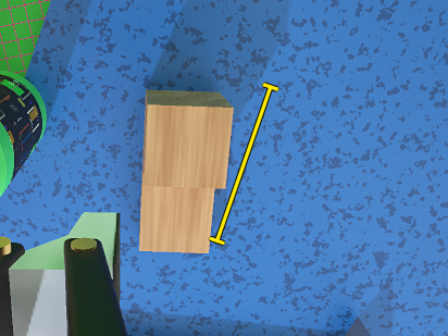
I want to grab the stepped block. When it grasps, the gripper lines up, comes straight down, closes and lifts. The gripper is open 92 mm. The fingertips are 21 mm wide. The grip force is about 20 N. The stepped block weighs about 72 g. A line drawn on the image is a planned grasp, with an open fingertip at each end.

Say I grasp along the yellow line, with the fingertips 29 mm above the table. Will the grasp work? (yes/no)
no
